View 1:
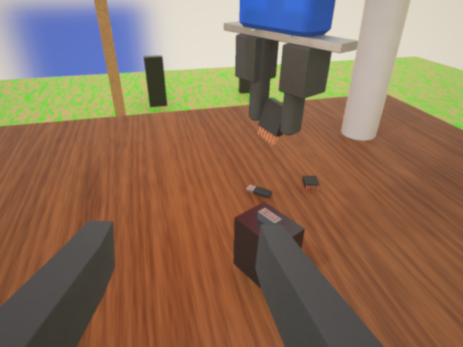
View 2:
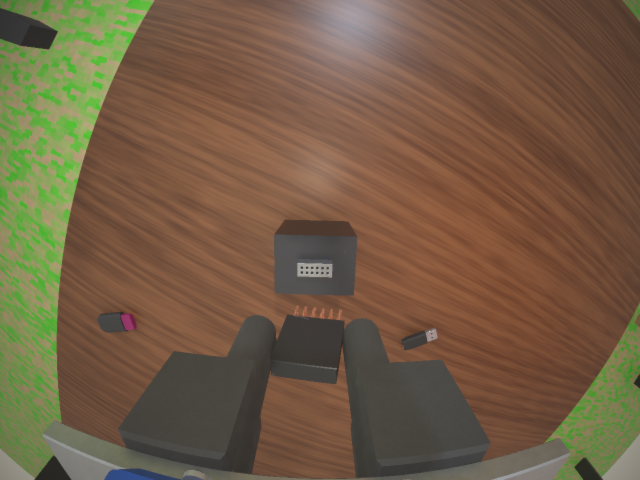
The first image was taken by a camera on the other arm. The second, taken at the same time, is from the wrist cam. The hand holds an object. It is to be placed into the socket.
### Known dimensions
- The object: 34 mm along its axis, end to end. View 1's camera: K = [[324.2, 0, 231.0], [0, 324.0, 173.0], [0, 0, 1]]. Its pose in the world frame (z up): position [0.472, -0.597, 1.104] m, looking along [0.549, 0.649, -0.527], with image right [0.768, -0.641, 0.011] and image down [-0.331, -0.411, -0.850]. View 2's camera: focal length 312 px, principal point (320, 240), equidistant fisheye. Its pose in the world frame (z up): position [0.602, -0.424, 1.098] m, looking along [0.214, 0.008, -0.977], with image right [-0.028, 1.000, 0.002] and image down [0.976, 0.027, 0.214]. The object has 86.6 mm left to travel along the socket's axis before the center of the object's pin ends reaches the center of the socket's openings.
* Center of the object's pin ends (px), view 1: (266, 139)
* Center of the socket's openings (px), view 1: (269, 214)
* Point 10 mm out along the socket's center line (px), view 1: (270, 207)
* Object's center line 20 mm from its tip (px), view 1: (274, 118)
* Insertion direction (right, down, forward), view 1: [-0.01, 0.85, 0.53]
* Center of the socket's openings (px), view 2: (314, 270)
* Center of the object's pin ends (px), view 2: (319, 312)
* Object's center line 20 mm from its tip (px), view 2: (310, 345)
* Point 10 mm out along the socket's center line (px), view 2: (314, 275)
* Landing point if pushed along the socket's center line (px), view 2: (319, 256)
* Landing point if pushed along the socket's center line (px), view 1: (260, 217)

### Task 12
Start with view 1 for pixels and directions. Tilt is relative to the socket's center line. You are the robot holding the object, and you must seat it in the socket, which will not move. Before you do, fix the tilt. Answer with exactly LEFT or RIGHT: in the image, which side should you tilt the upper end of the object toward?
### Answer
LEFT

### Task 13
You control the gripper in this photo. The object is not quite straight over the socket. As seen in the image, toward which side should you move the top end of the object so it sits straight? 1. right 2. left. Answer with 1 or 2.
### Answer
2

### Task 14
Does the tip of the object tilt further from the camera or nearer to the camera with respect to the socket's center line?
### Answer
Nearer

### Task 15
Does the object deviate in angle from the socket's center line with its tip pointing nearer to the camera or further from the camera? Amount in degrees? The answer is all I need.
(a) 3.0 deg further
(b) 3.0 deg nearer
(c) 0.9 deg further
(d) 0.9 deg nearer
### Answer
b

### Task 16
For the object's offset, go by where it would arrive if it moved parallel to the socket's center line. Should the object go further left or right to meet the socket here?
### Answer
right

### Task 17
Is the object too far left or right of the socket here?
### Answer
left

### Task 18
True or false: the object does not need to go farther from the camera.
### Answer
False

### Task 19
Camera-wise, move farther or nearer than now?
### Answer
Farther

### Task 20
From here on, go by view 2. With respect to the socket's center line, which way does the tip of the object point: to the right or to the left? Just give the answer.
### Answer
Right

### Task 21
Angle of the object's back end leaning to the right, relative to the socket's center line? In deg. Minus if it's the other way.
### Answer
-8.5

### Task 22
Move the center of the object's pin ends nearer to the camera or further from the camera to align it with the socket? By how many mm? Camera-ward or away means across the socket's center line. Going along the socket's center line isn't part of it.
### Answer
10.3 mm further
